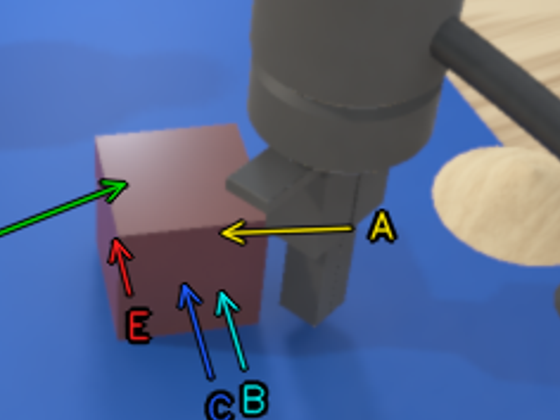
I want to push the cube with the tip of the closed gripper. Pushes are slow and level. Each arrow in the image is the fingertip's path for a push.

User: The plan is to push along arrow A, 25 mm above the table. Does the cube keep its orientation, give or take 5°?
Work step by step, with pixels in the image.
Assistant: The push goes from [350, 228] to [223, 233].
In the image, it goes mostly left.
The center of mass is at [177, 230].
The push's line passes through the center of mass.
Pushing left, through the center of mass, slides it with almost no turn.
Answer: Yes.
